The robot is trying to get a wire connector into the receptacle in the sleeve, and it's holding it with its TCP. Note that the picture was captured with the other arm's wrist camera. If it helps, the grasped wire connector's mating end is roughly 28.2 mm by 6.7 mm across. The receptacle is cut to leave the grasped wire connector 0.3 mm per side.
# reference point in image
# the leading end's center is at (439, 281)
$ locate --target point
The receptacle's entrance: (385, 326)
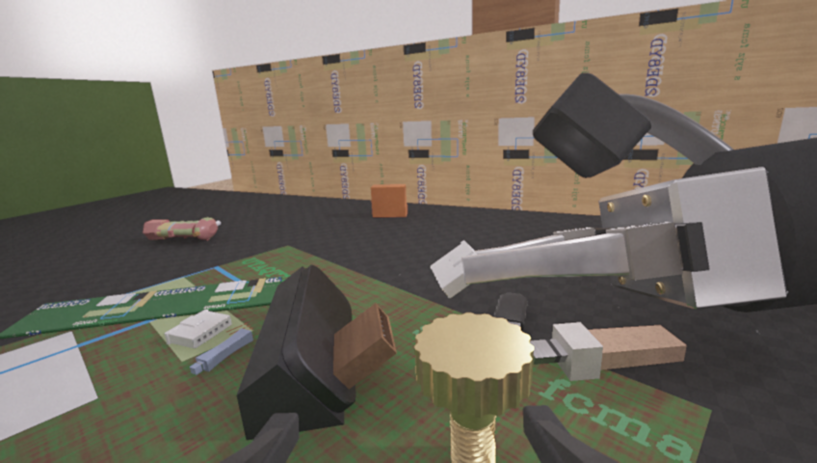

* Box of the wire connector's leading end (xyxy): [429, 266, 449, 299]
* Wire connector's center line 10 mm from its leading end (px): (456, 269)
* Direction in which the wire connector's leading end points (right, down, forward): [-0.81, 0.59, 0.05]
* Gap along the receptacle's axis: 33 mm
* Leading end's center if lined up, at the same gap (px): (440, 284)
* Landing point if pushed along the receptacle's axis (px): (384, 322)

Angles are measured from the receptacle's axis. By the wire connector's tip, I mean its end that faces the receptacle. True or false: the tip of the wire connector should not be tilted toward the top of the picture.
True

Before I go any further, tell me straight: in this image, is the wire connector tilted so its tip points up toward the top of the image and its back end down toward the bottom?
Yes

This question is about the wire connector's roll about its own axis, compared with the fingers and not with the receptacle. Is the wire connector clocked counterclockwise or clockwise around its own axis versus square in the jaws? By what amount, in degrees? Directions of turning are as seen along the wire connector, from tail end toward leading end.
Counterclockwise, 20°

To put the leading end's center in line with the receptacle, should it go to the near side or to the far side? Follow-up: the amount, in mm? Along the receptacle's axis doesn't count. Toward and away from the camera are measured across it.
Near side, 4 mm
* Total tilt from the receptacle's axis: 2°
